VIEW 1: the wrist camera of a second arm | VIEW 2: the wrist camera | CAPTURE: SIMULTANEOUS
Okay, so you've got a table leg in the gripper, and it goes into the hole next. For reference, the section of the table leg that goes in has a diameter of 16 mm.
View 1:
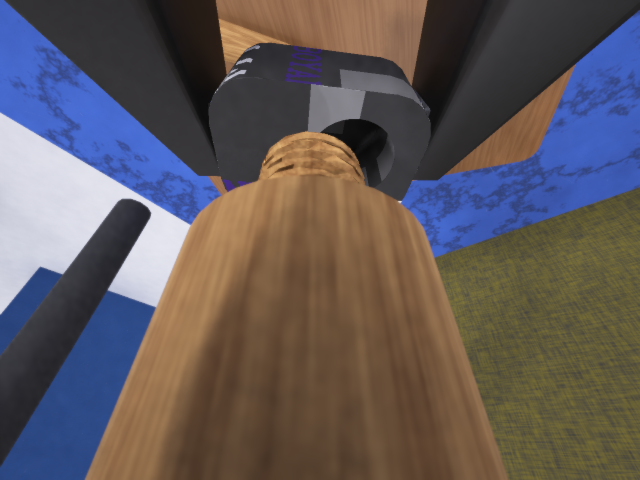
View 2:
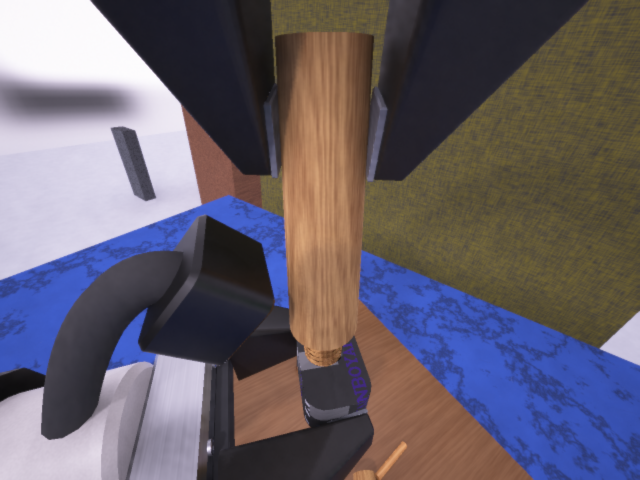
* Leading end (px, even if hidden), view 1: [311, 178]
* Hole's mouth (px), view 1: [350, 161]
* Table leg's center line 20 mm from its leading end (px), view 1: [308, 287]
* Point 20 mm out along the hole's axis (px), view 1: [359, 239]
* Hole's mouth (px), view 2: [325, 348]
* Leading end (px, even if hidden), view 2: [323, 349]
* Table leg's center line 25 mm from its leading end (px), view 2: [323, 308]
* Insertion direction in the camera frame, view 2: [-0.04, 0.83, 0.55]
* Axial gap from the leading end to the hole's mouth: 10.7 mm
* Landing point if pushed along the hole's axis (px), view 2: [322, 364]
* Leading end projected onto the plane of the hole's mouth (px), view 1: [313, 142]
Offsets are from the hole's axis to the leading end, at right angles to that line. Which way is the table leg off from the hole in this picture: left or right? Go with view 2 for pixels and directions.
left
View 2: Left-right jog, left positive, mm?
-0.9 mm
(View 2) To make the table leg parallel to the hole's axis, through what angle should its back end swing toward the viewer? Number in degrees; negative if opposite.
0.1
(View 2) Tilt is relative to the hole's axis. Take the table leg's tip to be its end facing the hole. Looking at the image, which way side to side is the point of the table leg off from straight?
Right
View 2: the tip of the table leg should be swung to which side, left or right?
left
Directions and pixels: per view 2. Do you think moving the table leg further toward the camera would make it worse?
Yes
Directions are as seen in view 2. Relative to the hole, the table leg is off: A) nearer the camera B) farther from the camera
A
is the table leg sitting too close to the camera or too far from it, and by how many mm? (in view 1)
too close to the camera, 4.4 mm
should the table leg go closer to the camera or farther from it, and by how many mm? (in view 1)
farther from the camera, 4.4 mm
